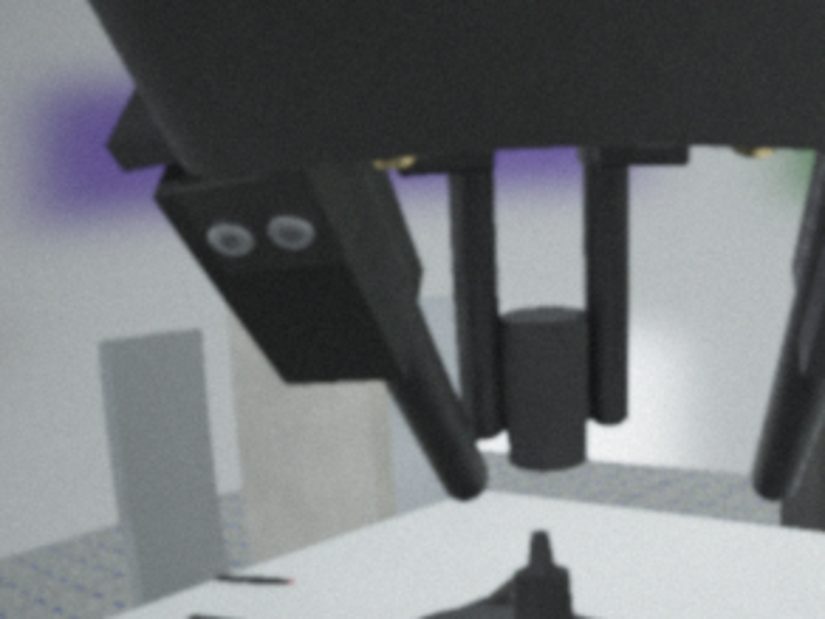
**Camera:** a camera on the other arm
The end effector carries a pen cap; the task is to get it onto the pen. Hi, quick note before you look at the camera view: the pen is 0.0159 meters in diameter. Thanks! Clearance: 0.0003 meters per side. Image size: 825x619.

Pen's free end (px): [539, 531]
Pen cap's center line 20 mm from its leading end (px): [545, 377]
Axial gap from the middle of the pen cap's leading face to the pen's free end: 18 mm
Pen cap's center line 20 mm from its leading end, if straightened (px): [545, 374]
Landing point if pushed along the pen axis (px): [551, 528]
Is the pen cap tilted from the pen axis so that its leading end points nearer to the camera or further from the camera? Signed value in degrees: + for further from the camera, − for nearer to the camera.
10
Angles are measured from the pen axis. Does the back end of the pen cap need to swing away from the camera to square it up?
Yes
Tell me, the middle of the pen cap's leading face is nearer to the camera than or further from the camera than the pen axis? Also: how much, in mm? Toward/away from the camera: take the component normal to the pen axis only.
Unclear from this view: somewhere between 2 mm nearer and 9 mm further. A closer look or another angle would help.
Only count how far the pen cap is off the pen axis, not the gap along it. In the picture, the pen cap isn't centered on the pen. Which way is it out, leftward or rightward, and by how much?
Rightward, 3 mm
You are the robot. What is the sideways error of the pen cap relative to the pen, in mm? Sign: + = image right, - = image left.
+3 mm
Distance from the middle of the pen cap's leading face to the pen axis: 4 mm
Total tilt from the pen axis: 10°
